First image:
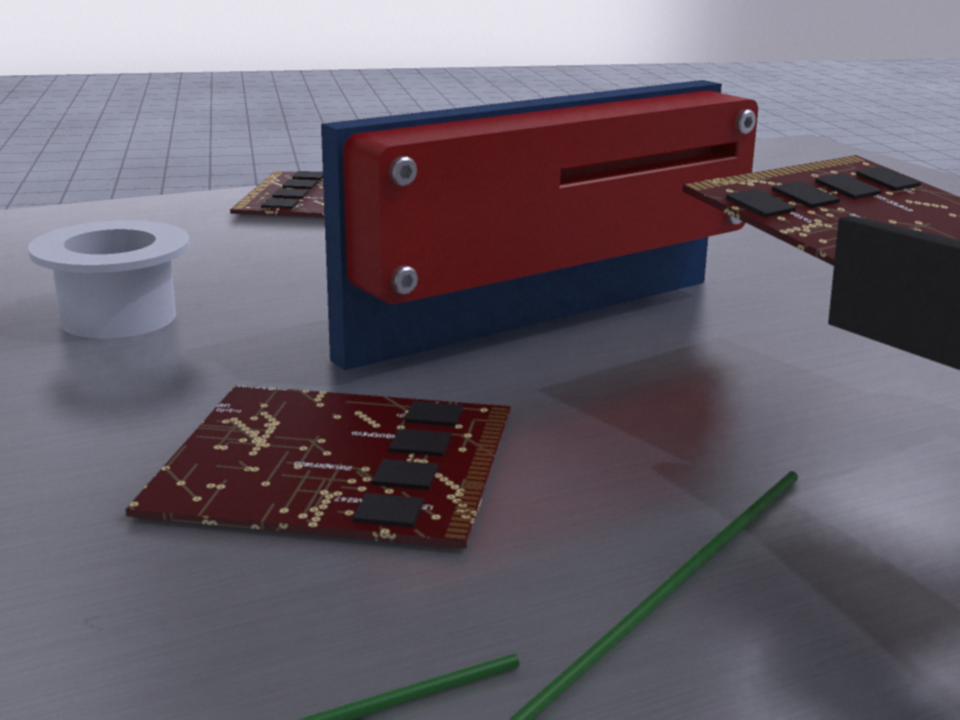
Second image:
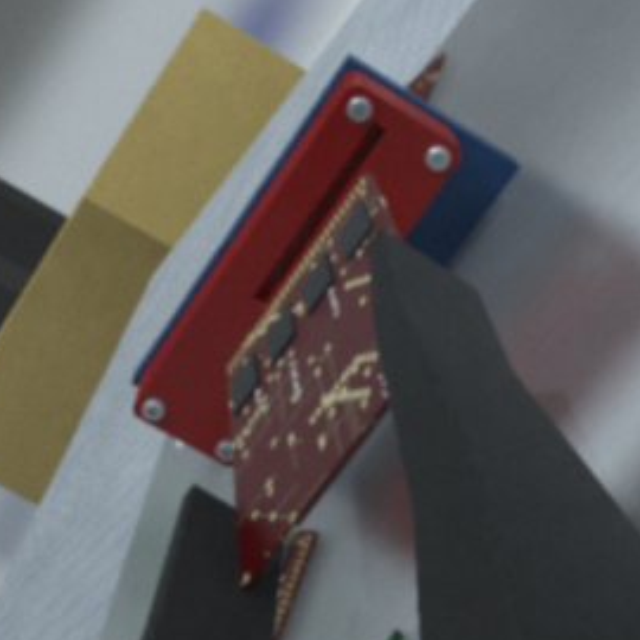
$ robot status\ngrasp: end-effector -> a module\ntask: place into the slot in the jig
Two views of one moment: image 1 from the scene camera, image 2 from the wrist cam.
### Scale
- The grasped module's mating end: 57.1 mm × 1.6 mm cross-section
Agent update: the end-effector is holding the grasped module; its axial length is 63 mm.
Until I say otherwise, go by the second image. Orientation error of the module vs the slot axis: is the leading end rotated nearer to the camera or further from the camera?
Nearer
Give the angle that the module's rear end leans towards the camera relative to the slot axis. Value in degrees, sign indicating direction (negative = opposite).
-4
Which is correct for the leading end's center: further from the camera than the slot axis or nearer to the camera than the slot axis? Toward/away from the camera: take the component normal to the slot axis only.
Nearer
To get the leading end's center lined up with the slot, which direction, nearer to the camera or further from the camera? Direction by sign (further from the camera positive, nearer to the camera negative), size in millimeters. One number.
2.7
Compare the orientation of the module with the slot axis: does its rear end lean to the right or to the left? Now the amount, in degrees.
7° right
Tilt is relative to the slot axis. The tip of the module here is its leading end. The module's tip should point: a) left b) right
b
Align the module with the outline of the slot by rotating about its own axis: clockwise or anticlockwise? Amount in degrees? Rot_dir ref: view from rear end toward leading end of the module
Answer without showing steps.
1° anticlockwise
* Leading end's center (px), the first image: (773, 171)
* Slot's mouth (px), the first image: (653, 163)
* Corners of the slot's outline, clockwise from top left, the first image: (561, 170), (737, 142), (736, 156), (561, 186)
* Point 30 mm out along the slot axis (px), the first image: (743, 187)
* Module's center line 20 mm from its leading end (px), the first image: (843, 203)
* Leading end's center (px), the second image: (297, 272)
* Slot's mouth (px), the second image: (318, 216)
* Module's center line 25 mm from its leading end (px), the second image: (310, 336)
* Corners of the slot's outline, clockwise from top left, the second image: (374, 123), (386, 131), (265, 305), (253, 298)
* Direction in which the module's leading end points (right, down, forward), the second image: [-0.12, -0.33, 0.94]
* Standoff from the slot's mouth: 38.6 mm
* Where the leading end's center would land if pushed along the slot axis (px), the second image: (300, 207)
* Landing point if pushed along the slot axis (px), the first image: (654, 141)
